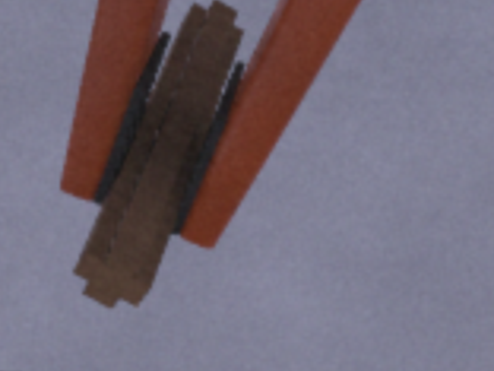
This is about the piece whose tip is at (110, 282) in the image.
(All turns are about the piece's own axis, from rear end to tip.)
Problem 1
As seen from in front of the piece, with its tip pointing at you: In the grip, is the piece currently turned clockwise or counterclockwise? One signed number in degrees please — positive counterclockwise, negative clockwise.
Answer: -10
